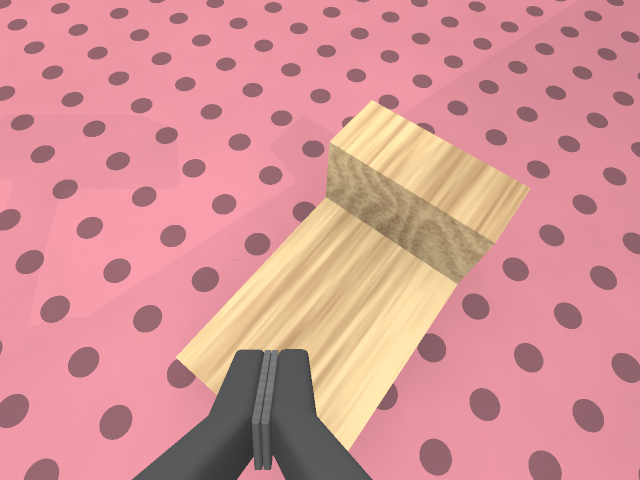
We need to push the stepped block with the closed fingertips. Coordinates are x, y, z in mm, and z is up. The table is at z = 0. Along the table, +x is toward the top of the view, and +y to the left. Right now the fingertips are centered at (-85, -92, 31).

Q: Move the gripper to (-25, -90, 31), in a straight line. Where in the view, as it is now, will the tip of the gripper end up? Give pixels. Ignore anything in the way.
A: (275, 185)

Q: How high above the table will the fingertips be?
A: 31 mm

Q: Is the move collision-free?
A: Yes
